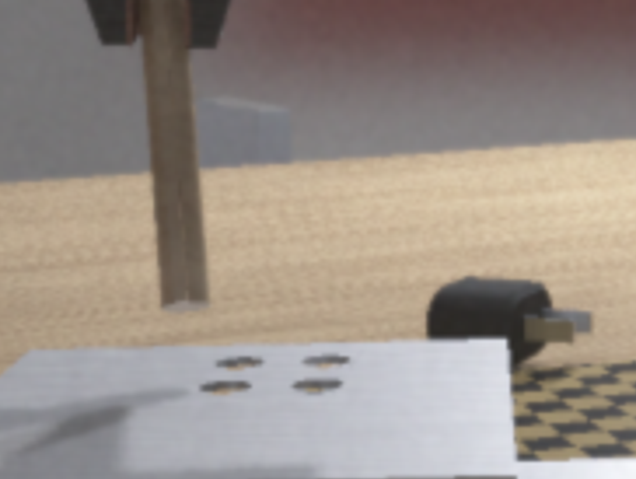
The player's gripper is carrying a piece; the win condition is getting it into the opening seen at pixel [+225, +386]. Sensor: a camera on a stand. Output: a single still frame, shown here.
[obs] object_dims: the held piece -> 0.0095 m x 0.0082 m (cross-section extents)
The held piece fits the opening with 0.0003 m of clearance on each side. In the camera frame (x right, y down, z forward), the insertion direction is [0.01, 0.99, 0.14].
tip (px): x=186, y=307
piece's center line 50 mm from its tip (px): x=164, y=26
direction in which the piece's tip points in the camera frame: [0.12, 0.97, -0.22]
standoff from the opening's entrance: 13 mm
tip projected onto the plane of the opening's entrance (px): x=189, y=382
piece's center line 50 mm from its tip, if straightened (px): x=173, y=7
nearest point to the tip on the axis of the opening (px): x=222, y=310

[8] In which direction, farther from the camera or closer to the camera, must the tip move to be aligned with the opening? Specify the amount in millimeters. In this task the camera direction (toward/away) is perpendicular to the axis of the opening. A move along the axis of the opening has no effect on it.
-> Can't tell exactly from this view: somewhere between 8 mm closer and 4 mm farther. A closer look or another angle would help.

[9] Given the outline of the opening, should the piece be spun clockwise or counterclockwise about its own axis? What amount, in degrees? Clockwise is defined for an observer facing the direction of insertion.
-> Unclear from this view: probably between 7° clockwise and 22° counterclockwise. A closer look or another angle would help.

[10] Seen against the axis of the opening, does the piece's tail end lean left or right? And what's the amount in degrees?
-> left, 2°

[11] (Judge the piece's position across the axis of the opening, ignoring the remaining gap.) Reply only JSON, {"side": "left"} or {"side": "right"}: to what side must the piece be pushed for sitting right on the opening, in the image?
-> {"side": "right"}

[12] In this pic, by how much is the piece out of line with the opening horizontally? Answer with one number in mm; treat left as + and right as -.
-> +6 mm

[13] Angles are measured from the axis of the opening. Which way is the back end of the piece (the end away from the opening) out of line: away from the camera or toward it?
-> Away from the camera

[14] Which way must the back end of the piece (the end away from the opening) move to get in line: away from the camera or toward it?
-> Toward it
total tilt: 22°
